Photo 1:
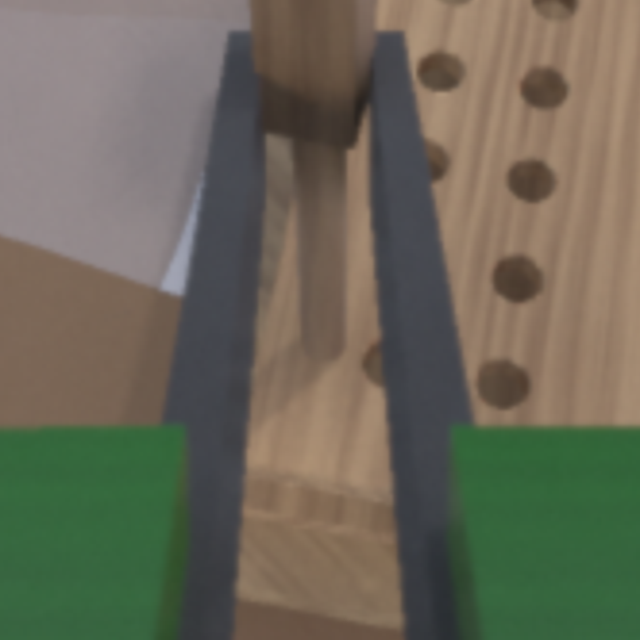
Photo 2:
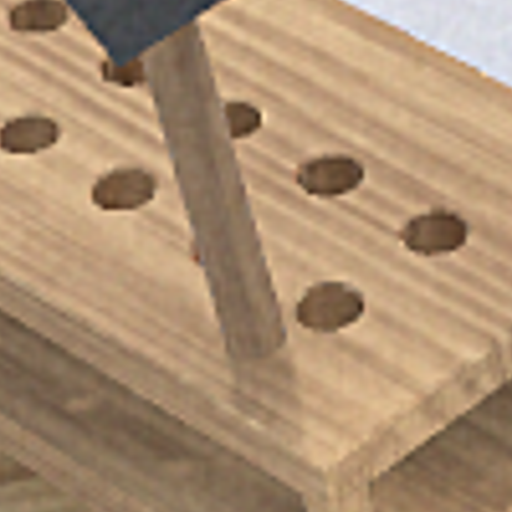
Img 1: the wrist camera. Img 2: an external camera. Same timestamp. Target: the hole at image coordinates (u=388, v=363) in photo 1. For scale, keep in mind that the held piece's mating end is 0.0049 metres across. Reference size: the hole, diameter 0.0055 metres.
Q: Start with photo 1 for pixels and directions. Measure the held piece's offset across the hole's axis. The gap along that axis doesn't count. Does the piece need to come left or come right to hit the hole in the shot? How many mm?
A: Right, 6.9 mm
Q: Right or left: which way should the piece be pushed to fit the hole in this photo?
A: It should be pushed to the right.
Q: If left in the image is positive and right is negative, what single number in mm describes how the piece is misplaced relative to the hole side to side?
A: +6.9 mm
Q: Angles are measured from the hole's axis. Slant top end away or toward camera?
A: toward
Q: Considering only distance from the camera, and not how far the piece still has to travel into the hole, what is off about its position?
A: It is too far from the camera
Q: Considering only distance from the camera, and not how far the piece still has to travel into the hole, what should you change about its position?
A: Move it closer to the camera
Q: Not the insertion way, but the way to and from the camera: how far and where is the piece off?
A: 1.7 mm too far from the camera
